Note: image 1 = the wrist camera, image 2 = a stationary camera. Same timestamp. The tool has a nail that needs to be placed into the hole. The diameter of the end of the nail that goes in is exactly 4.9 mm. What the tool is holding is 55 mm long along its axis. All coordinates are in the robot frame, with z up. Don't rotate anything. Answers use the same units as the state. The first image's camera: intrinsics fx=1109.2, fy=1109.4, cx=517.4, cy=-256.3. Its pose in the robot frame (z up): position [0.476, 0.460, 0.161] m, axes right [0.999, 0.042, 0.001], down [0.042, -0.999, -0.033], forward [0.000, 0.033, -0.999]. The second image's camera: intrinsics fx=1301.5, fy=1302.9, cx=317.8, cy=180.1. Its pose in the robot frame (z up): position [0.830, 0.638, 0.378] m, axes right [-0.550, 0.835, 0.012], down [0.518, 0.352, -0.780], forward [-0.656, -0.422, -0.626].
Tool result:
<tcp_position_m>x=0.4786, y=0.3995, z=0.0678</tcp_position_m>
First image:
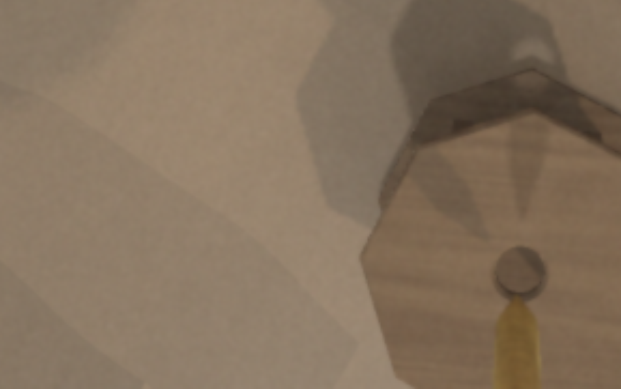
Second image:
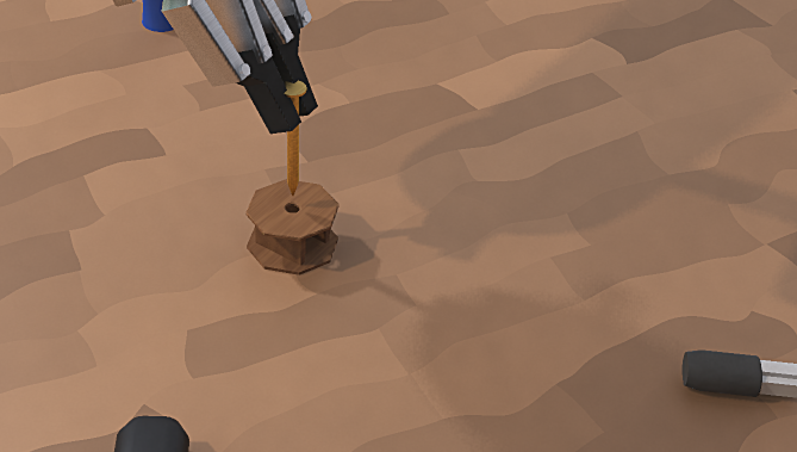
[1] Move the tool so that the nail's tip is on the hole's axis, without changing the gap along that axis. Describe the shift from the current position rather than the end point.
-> x=0.0004, y=0.0002, z=0.0000
